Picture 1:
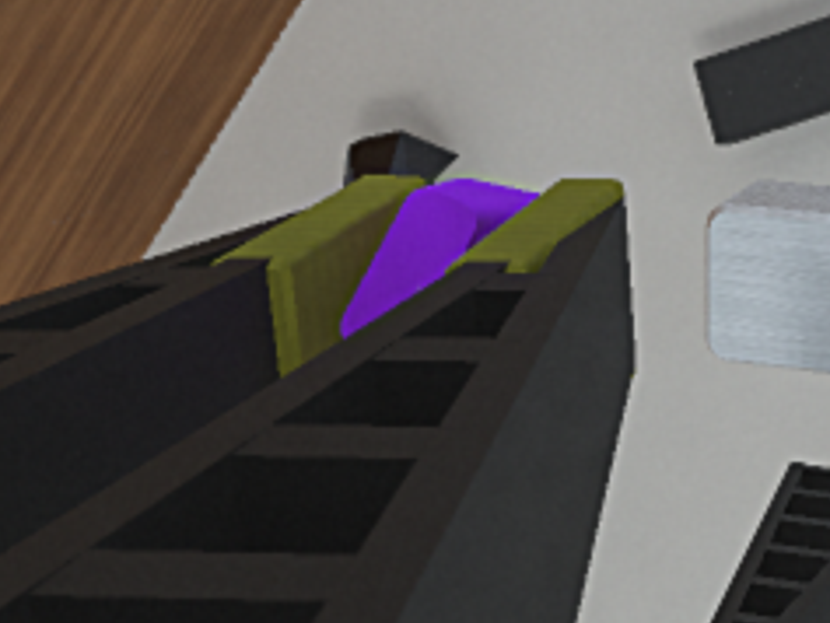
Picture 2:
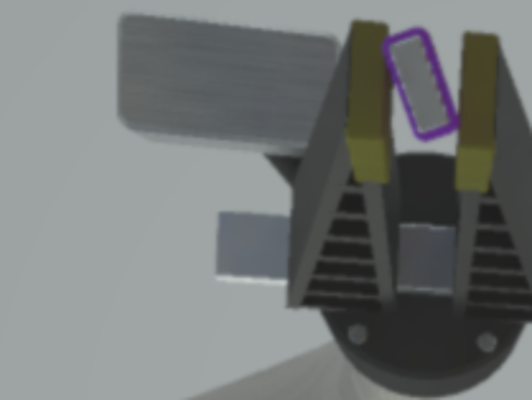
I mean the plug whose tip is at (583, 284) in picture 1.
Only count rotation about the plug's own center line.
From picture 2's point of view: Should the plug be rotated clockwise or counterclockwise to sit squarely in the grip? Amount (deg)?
Clockwise, 23.2°

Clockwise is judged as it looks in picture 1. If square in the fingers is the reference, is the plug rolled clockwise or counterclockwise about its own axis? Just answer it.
Clockwise

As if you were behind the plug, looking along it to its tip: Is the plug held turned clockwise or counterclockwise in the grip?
Clockwise

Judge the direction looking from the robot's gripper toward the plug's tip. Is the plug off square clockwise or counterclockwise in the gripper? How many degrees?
Clockwise, 23.2°

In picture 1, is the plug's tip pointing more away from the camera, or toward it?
Away
